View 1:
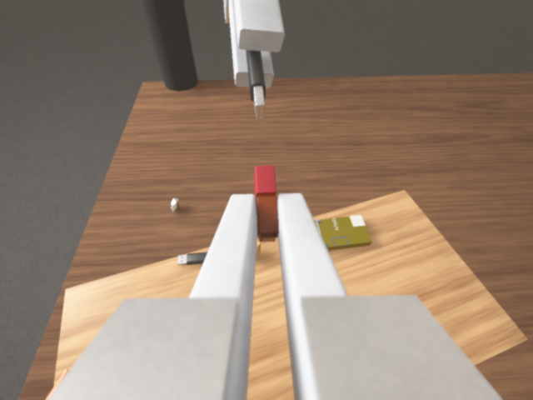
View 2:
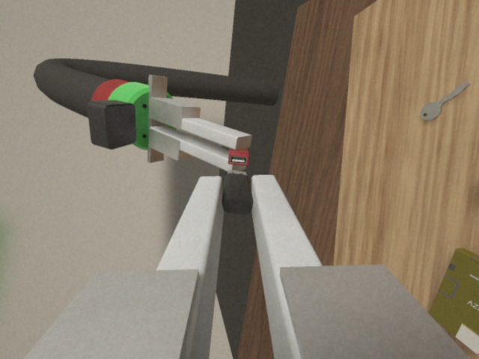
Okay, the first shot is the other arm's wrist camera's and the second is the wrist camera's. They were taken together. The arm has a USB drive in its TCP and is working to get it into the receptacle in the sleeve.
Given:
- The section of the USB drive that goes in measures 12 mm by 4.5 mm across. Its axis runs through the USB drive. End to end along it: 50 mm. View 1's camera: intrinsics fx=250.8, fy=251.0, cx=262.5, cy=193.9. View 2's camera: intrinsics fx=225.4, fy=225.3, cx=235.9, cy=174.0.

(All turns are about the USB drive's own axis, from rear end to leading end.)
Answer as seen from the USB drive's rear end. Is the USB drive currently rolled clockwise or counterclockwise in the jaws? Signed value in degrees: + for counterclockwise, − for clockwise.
-9.1
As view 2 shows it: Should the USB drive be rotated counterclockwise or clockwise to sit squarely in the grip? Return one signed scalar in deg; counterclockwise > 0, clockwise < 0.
9.1
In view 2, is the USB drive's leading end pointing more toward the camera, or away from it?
away
